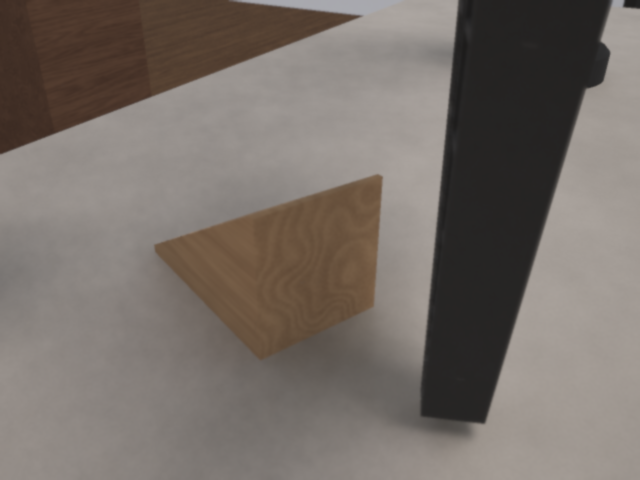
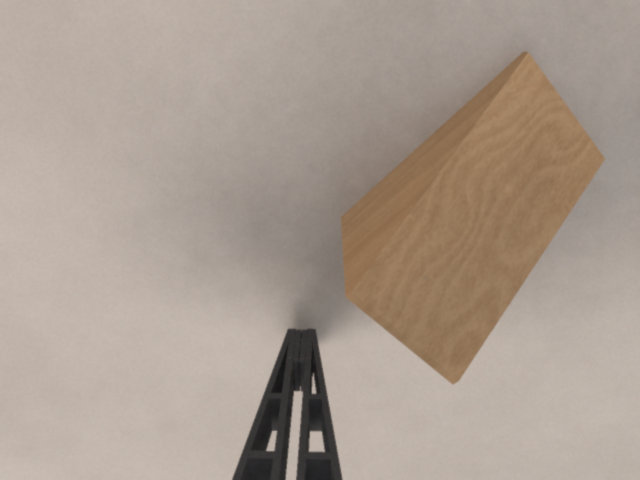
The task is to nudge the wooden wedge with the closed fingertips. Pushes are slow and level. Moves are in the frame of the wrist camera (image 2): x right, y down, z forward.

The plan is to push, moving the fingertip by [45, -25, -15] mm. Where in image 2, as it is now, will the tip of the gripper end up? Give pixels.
[432, 280]

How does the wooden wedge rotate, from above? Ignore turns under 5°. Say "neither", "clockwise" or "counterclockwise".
counterclockwise

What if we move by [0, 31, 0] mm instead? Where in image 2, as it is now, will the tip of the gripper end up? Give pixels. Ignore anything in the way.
[302, 427]

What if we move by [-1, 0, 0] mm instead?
[300, 343]
